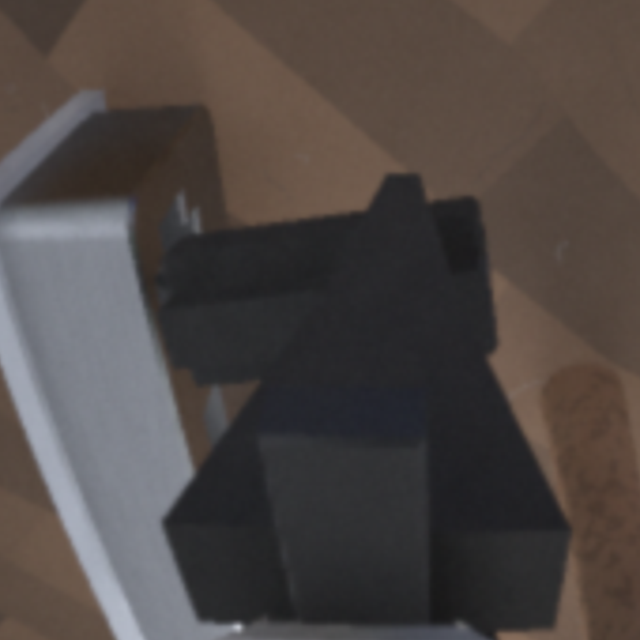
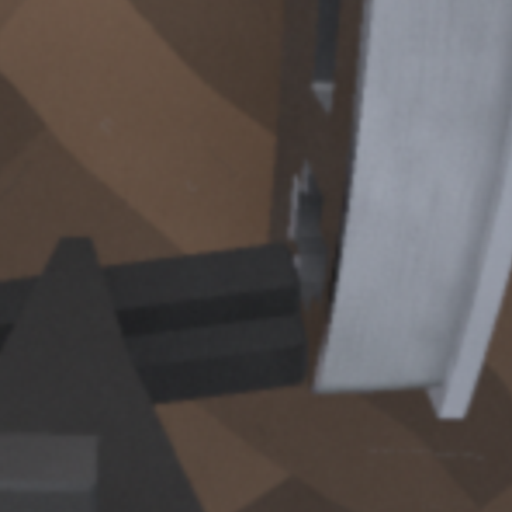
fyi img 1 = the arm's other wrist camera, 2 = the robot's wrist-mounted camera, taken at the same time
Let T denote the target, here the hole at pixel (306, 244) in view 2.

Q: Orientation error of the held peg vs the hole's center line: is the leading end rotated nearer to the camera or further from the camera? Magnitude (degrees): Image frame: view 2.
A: 3 degrees nearer
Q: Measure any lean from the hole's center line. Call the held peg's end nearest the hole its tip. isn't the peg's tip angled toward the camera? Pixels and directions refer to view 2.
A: yes
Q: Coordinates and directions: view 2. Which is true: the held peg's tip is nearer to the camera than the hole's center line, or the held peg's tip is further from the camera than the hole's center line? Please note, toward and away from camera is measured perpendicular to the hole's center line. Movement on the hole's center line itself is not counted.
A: Nearer
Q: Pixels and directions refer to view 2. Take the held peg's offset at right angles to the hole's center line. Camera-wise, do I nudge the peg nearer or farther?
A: farther
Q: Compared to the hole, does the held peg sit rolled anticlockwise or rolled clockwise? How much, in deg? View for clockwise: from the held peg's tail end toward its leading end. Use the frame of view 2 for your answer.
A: 10 degrees clockwise
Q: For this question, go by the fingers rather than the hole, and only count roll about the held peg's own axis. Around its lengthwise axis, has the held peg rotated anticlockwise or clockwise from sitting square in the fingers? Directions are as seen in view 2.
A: Clockwise
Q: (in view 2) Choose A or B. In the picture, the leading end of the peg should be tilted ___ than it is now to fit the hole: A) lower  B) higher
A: A
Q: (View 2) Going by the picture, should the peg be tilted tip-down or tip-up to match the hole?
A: tip-down
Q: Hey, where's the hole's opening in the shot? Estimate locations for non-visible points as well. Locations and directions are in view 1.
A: [184, 275]
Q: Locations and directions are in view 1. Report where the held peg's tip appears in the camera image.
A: [183, 311]
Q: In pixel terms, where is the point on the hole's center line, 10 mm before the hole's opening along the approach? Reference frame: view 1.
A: [229, 274]
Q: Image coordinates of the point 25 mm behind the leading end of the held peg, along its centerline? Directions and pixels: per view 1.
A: [309, 296]
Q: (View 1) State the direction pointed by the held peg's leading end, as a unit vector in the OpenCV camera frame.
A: [-0.99, 0.13, 0.09]
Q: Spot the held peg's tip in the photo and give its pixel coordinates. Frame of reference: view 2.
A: [295, 311]
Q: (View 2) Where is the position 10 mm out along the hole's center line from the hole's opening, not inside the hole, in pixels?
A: [260, 245]
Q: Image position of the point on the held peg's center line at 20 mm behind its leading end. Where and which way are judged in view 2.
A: [193, 325]
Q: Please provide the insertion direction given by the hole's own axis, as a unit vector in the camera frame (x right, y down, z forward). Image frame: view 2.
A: [1.00, -0.03, -0.02]
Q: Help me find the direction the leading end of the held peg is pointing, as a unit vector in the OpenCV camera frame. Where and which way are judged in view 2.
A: [0.99, -0.13, -0.08]
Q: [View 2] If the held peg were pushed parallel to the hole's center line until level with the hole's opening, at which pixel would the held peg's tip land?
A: [324, 311]
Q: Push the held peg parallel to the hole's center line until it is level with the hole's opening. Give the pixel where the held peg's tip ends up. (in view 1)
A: [155, 312]
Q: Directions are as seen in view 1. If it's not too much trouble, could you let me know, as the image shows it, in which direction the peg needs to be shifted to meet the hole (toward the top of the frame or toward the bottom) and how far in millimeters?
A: Toward the top of the frame, 7.2 mm
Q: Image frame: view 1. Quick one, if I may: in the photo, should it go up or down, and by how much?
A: Up, 7.2 mm
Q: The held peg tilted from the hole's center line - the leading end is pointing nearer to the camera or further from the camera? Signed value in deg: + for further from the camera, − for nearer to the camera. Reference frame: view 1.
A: 4
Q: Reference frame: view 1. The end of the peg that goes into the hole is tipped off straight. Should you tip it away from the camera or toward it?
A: toward
